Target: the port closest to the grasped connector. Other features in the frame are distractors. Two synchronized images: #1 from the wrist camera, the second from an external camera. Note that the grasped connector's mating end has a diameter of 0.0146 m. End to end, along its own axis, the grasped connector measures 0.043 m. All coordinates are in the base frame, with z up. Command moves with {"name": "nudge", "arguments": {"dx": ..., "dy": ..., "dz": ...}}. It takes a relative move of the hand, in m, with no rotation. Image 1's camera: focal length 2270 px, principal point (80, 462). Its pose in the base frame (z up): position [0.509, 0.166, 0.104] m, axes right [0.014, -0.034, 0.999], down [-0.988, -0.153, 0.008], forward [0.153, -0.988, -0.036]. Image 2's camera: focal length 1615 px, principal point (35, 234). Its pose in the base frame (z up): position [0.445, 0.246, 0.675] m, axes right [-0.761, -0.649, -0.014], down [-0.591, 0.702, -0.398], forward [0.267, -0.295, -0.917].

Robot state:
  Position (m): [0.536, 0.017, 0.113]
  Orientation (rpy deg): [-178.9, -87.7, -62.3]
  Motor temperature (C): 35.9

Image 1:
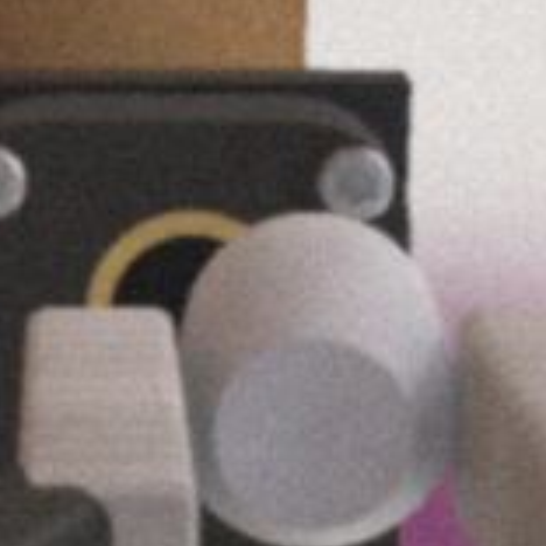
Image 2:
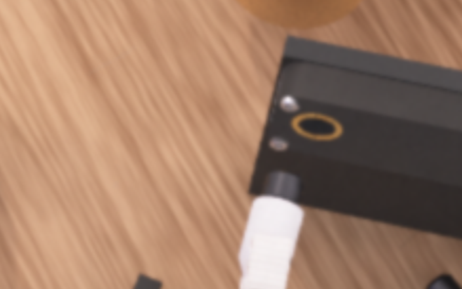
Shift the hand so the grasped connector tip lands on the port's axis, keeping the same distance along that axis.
{"name": "nudge", "arguments": {"dx": -0.007, "dy": -0.004, "dz": -0.009}}
